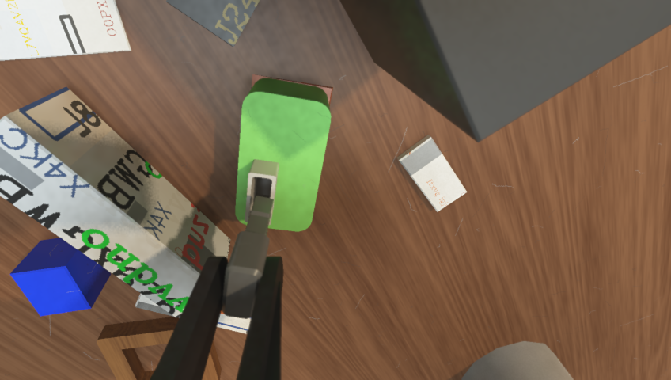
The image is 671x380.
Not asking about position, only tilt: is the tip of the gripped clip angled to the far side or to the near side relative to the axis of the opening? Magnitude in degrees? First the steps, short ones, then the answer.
If it were straight, the gripped clip would be seen about 34° from end-on
It's seen about 41° from end-on
Its back end leans 41 - 34 = 7° to the far side, so its tip points to the near side
Answer: Near side, 7°
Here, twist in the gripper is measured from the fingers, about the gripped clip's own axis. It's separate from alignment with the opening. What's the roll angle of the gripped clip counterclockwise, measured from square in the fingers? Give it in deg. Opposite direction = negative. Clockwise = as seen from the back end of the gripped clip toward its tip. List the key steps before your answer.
Across its tip, its midline runs from (253, 212) to (270, 216)
Square in the fingers, that would run from (253, 214) to (270, 214)
So it's rolled about 14° clockwise
Answer: -14
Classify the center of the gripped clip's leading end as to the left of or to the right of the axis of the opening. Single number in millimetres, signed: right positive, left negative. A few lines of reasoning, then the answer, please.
Tip at (261, 214), opening at (260, 200)
Gap along the axis ≈ 4.4 mm
Pushed straight in, it lands at (263, 207)
Its miss has a component of 5.0 px right
Scale that way ≈ 2.96 px/mm
Offset = 5.0 / 2.96 = 1.7 mm
Answer: +1.7
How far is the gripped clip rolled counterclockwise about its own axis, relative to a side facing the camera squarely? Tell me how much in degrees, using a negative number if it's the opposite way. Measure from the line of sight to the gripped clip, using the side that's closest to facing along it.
+4
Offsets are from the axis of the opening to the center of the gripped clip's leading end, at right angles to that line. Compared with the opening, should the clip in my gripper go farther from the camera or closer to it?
It should go closer to the camera.
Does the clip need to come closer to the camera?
Yes.
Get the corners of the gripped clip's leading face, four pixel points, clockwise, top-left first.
(255, 195), (273, 199), (267, 232), (250, 229)
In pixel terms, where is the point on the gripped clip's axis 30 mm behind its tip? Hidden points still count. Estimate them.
(242, 287)
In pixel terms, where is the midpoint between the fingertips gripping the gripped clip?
(248, 262)
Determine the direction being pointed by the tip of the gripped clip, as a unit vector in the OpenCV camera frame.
[0.00, -0.58, 0.81]
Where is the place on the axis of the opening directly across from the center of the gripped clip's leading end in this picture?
(258, 206)
